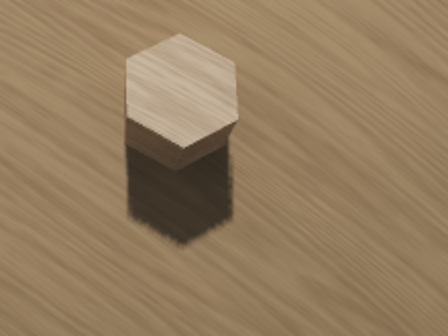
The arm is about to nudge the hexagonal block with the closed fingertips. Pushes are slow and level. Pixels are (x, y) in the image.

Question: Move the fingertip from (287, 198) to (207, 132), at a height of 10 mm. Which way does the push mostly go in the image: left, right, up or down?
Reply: left

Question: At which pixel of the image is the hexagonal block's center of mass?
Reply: (177, 103)

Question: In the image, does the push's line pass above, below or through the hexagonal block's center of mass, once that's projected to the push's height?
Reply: Through it

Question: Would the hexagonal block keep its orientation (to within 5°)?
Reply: Yes
